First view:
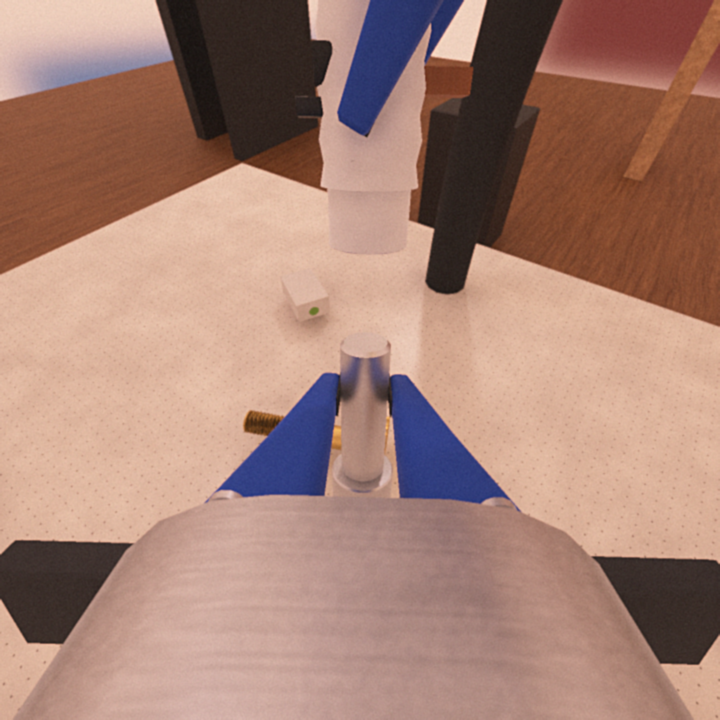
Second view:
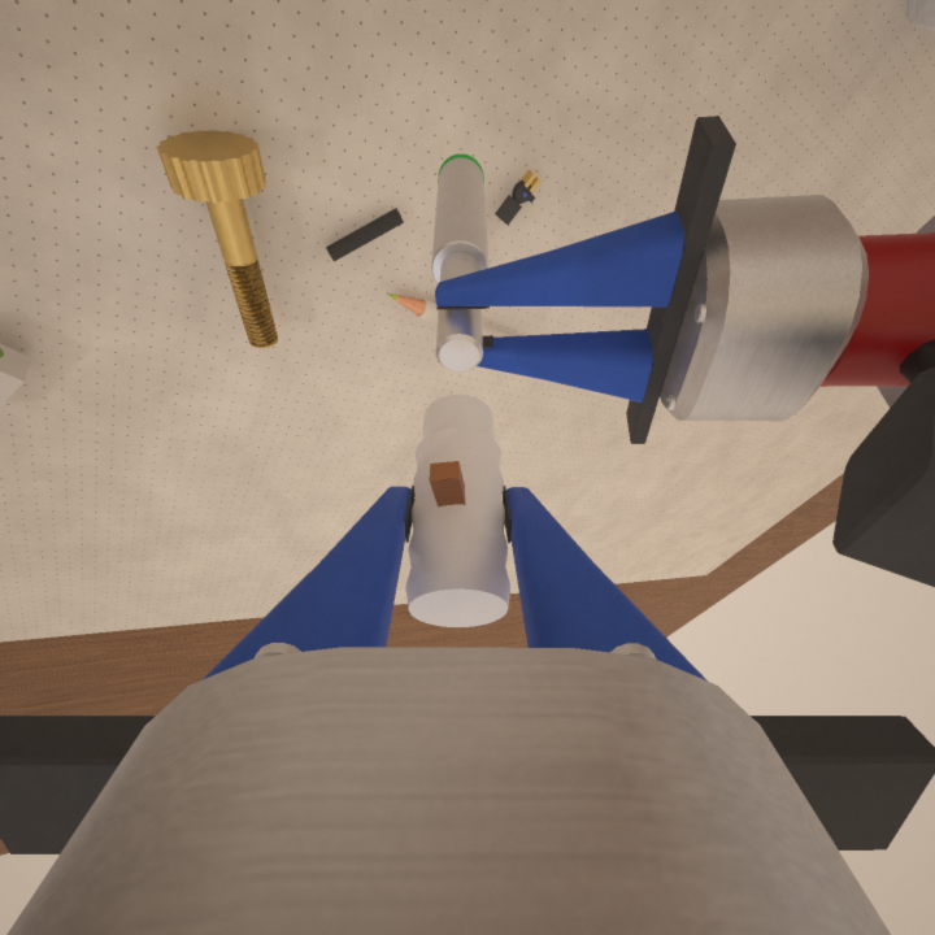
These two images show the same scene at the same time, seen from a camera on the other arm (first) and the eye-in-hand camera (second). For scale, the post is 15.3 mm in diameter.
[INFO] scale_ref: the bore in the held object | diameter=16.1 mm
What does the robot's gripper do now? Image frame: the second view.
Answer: It's lined up and straight, so push it straight on.
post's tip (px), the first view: [365, 341]
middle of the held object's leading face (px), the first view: [367, 244]
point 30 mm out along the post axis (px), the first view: [368, 237]
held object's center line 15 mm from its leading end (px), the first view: [369, 181]
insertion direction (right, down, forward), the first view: [-0.01, 0.87, 0.50]
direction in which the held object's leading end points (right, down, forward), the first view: [-0.01, 0.86, 0.51]
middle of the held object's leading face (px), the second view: [458, 419]
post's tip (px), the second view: [459, 356]
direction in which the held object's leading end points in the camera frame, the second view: [-0.01, -0.79, 0.61]
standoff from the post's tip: 28 mm
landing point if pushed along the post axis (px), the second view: [459, 356]
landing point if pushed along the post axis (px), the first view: [365, 341]
